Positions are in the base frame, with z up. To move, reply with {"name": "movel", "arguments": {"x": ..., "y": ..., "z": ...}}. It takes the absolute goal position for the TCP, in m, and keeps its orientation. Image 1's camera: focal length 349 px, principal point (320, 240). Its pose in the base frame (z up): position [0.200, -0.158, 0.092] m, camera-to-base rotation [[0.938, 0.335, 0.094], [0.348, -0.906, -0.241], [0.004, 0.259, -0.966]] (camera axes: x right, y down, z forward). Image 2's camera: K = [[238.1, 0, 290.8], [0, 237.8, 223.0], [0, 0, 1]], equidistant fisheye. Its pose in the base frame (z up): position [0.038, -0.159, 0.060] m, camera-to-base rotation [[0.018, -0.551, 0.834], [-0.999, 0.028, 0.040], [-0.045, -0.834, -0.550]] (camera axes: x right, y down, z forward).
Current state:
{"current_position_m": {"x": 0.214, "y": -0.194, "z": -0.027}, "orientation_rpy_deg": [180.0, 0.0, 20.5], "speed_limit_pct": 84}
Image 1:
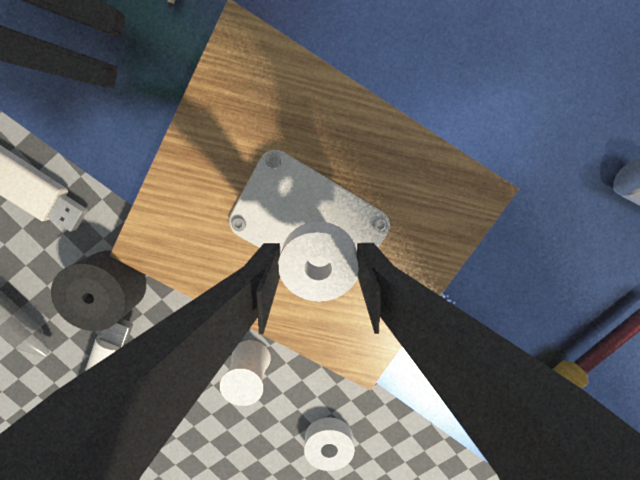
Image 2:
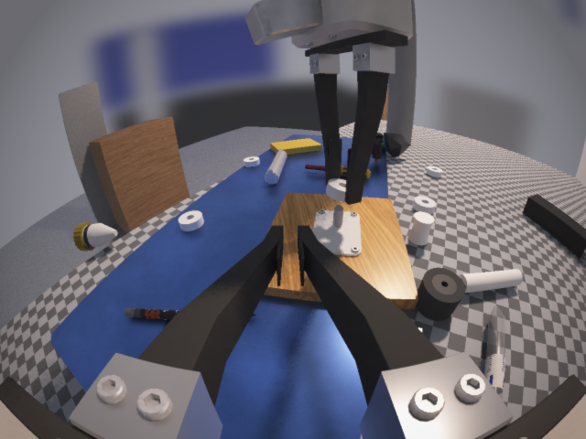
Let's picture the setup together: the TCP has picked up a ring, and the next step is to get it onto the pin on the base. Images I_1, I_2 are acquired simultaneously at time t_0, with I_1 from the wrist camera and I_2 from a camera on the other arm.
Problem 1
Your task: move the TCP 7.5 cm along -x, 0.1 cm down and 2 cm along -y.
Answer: {"name": "movel", "arguments": {"x": 0.139, "y": -0.214, "z": -0.028}}

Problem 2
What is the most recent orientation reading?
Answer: [180.0, 0.0, 20.5]
